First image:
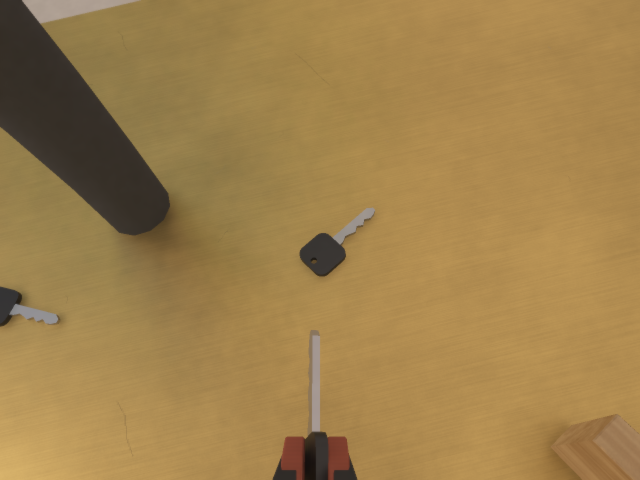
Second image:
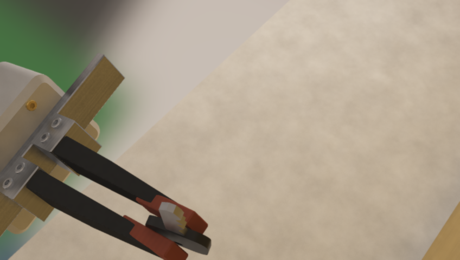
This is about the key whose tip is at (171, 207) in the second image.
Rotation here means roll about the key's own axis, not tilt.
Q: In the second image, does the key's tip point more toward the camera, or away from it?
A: Toward
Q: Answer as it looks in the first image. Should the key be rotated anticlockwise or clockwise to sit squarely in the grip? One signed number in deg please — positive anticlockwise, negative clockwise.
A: 12.0
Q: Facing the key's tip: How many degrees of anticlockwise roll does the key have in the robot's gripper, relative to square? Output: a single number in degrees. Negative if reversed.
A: 12.0
